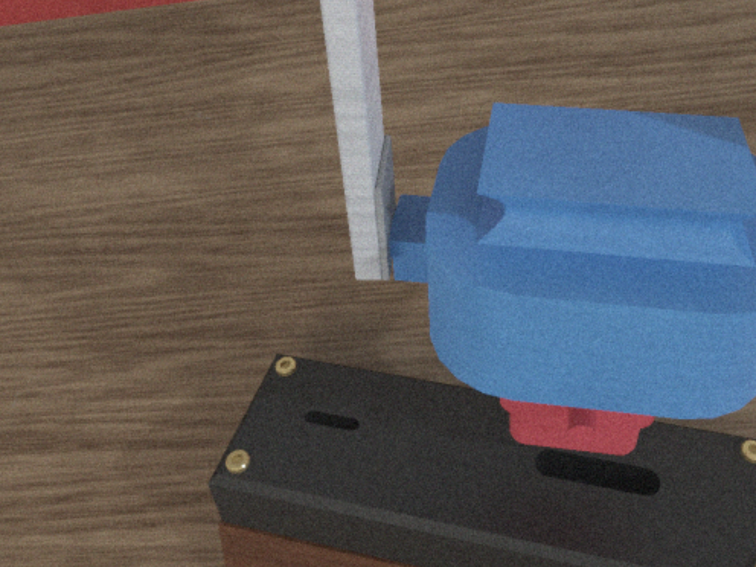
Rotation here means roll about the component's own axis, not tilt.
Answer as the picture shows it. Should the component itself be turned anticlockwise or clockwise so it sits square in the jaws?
anticlockwise
